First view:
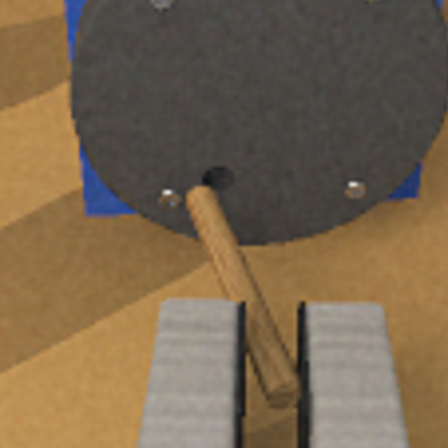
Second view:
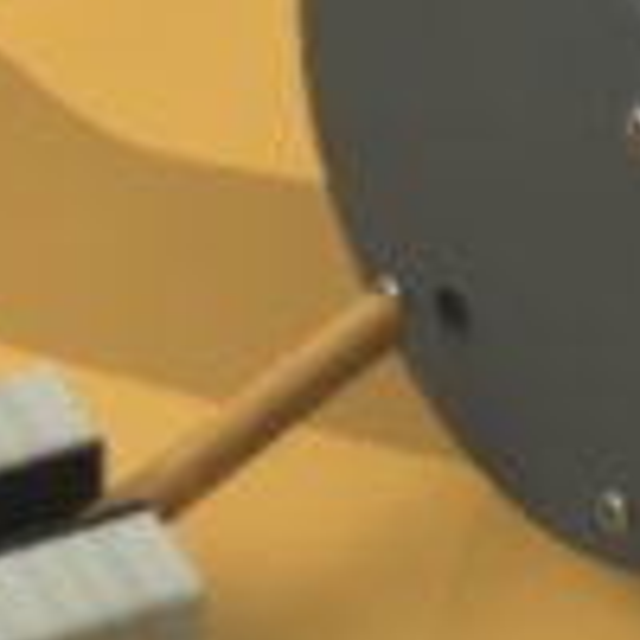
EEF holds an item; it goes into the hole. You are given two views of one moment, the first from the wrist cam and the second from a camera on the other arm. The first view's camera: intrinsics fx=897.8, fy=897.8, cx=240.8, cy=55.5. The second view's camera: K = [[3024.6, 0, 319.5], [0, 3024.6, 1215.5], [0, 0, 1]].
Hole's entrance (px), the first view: (218, 179)
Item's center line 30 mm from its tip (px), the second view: (176, 479)
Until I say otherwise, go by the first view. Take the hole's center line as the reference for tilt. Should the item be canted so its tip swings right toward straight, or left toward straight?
Right
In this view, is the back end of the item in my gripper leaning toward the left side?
No
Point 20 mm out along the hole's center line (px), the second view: (292, 399)
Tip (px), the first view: (200, 198)
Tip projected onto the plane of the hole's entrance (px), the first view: (199, 179)
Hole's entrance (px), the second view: (454, 317)
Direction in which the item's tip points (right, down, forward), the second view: [0.69, -0.63, 0.36]
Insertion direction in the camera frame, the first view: [-0.09, -0.48, 0.87]
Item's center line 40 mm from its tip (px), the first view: (266, 350)
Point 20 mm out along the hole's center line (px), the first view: (226, 245)
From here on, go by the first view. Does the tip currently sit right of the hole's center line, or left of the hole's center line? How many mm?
Left, 4 mm
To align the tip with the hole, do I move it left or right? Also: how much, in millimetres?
Right, 4 mm
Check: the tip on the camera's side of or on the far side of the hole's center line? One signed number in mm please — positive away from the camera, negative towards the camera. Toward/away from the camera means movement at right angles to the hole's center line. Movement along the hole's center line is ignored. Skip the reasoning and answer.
0
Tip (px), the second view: (384, 319)
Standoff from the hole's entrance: 6 mm
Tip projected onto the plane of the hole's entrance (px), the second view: (432, 295)
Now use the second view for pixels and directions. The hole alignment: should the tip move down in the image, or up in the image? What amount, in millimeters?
Down, 3 mm
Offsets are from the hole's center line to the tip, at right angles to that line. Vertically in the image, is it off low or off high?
High
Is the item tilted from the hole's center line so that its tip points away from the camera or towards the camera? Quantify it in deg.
Away, 8°
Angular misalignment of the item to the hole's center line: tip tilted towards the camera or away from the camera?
Away
